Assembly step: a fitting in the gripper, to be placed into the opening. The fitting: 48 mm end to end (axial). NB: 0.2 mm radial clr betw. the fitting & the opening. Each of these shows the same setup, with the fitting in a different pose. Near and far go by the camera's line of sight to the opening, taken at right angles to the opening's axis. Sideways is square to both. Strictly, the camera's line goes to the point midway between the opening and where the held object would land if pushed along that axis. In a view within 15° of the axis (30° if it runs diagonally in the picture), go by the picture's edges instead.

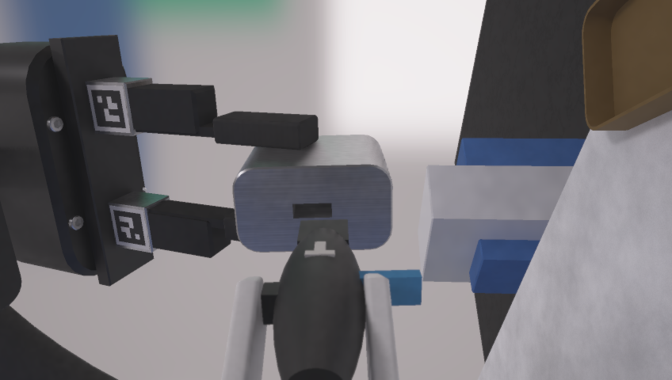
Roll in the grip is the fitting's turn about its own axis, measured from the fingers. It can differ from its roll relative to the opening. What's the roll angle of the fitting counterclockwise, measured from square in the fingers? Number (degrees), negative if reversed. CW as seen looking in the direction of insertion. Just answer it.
0
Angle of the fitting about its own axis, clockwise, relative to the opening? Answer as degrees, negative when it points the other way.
0
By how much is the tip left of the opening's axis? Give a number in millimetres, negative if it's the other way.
-3
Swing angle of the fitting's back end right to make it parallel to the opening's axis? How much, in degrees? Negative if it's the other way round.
0

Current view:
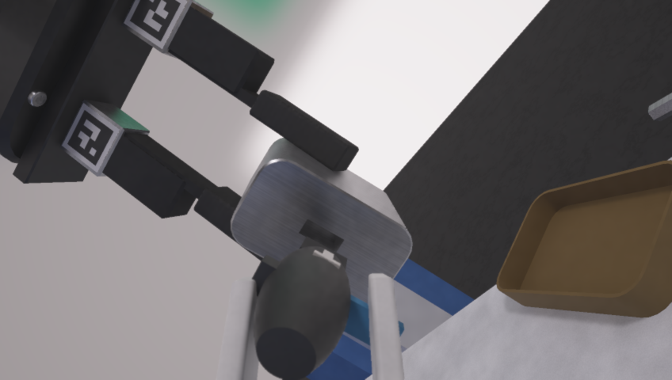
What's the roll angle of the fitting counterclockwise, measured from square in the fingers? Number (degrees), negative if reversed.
-30
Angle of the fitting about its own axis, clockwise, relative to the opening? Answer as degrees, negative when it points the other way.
-3
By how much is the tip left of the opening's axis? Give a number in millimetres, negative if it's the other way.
0
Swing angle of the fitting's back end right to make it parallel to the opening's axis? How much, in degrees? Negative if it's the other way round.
6

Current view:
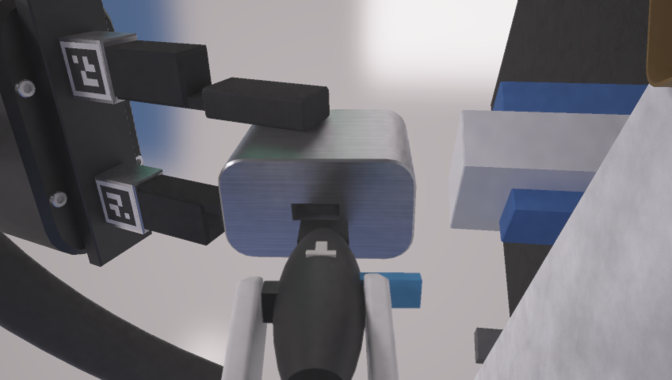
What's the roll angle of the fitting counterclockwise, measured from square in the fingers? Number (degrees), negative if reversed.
-2
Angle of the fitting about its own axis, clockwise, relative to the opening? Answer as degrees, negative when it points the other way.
2
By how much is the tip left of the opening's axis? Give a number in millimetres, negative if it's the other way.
-2
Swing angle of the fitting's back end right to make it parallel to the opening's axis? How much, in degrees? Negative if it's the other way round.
-2

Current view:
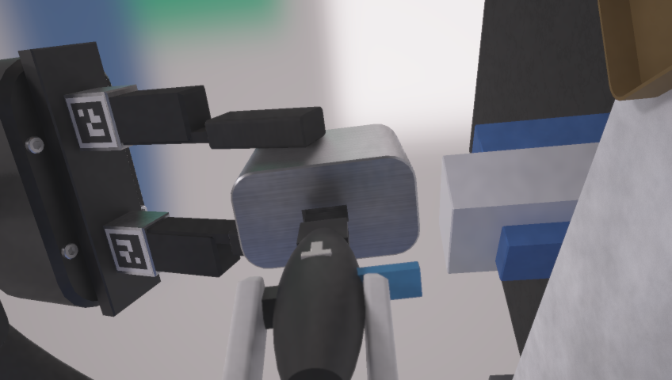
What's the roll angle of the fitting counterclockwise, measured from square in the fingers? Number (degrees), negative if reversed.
6
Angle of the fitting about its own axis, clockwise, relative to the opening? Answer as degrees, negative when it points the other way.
0
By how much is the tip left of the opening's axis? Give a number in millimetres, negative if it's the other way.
0
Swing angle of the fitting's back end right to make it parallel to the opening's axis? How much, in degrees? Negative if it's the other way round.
0

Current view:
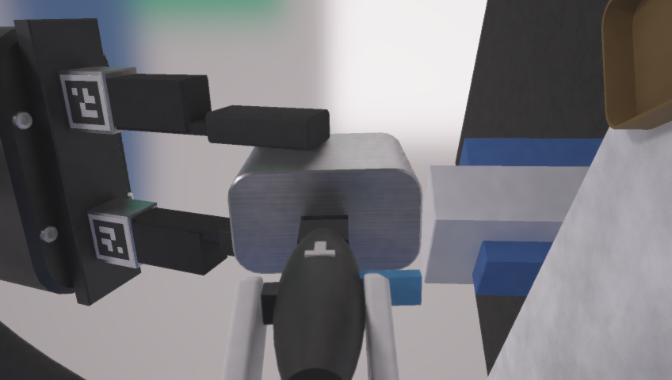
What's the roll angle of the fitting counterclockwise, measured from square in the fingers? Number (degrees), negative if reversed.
0
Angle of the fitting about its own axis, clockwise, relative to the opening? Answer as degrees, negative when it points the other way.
0
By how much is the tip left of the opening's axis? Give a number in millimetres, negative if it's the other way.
0
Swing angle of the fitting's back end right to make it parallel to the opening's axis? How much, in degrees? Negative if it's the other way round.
0

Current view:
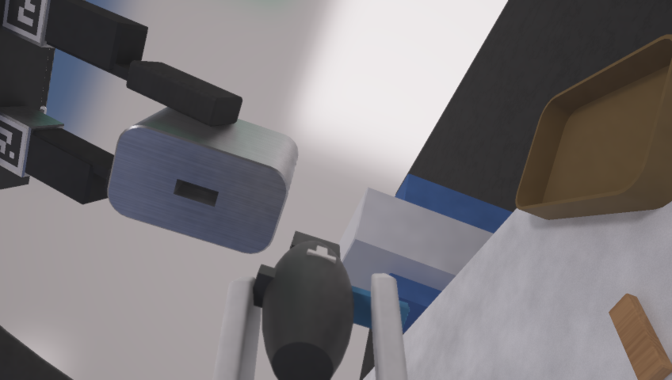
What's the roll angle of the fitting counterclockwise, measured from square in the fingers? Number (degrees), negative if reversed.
-20
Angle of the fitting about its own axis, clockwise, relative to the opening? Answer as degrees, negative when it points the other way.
0
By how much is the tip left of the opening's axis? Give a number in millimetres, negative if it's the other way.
-29
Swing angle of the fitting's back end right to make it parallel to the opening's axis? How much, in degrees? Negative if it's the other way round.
3

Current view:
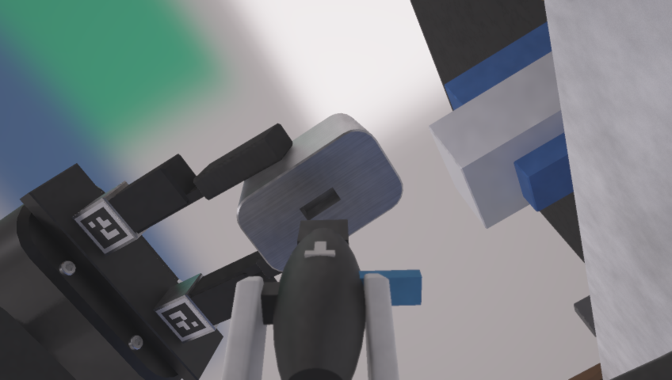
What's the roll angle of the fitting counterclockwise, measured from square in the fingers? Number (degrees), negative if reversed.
0
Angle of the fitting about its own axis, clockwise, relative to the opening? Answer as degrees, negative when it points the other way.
31
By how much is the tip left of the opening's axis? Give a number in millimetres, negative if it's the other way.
1
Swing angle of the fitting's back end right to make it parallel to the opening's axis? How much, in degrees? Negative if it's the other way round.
7

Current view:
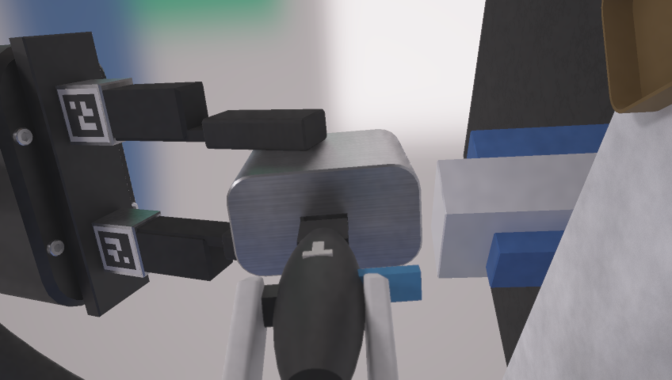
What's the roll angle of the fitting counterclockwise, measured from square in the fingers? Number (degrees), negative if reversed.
3
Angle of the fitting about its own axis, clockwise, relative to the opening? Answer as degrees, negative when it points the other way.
0
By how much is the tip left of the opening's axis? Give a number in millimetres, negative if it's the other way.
0
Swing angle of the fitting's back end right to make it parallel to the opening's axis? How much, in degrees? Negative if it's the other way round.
0
